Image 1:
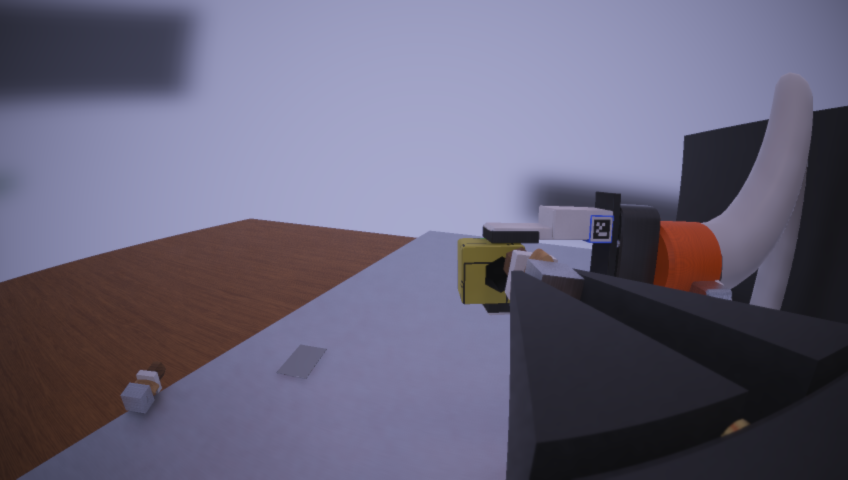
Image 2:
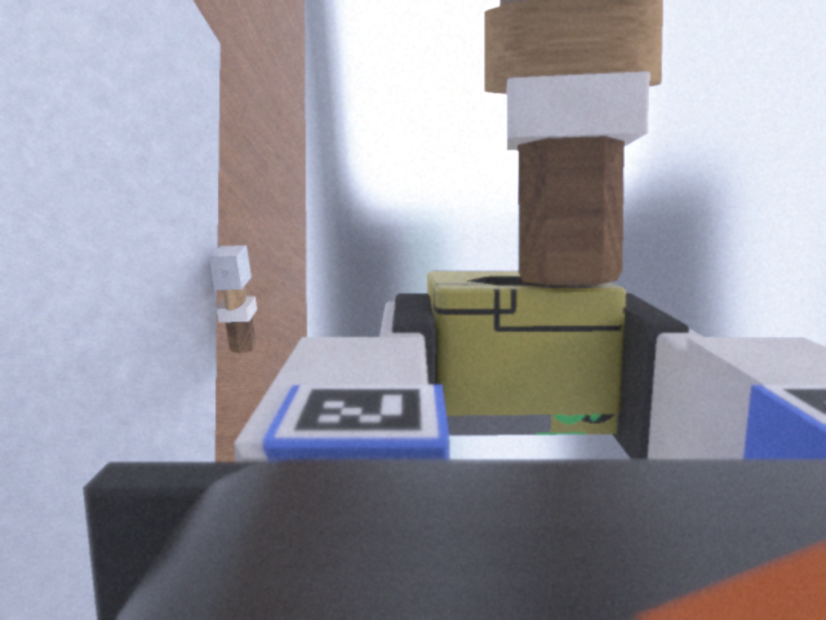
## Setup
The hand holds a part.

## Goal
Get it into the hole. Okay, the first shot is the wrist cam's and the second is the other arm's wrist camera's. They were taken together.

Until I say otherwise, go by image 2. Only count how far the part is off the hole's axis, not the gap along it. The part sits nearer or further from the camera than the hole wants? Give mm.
Nearer, 7 mm.
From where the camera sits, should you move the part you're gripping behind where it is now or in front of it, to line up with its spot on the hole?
Behind
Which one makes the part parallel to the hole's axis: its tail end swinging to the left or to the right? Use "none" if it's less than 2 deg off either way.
none
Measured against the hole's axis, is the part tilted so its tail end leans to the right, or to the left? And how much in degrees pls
Left, 1 deg
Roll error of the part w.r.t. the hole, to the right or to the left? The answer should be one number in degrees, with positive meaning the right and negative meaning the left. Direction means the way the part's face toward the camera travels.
-9
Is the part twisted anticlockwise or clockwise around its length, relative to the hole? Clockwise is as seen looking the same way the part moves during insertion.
Clockwise
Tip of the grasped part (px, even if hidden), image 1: [517, 262]
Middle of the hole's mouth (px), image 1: [501, 274]
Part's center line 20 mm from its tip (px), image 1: [526, 271]
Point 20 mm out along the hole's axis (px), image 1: [509, 285]
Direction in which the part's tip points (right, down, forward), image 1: [0.03, -0.19, 0.98]
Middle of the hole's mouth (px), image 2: [520, 280]
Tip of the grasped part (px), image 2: [569, 281]
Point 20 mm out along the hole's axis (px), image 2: [522, 175]
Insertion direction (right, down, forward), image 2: [0.00, 0.99, 0.15]
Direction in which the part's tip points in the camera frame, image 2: [0.02, 0.99, 0.12]
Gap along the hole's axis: 1 mm
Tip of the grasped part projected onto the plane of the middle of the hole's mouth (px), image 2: [569, 285]
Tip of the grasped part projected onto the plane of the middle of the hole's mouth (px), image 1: [517, 261]
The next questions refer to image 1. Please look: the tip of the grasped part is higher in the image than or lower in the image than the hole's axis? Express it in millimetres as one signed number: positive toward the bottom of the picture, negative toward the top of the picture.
-7
